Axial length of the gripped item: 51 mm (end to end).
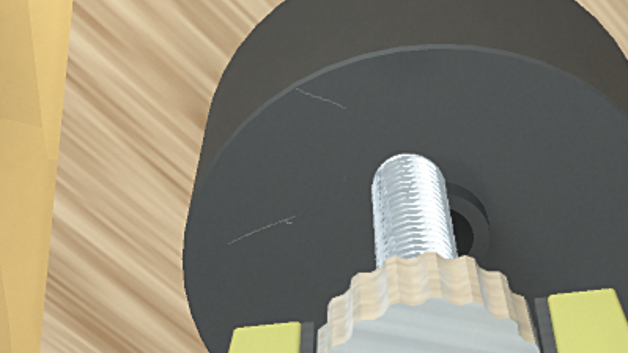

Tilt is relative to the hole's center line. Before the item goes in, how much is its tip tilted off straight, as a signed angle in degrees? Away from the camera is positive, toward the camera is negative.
+5.4°
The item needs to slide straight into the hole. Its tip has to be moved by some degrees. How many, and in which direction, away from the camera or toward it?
5.4 degrees, toward the camera.
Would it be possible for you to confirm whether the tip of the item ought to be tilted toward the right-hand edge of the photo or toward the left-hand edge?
It ought to be tilted toward the right-hand edge.
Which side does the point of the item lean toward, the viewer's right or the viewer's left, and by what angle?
The viewer's left, 1.7°
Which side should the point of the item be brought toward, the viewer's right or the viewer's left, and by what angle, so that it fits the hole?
The viewer's right, 1.7°
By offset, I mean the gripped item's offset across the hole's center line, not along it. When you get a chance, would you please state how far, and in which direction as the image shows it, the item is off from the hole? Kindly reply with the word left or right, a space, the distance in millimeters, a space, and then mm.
left 3.6 mm
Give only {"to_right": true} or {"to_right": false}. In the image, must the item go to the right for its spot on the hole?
{"to_right": true}
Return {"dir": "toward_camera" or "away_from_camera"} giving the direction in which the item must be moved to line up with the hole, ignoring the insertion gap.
{"dir": "away_from_camera"}
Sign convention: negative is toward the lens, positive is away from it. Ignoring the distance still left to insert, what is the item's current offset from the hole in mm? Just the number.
-13.9
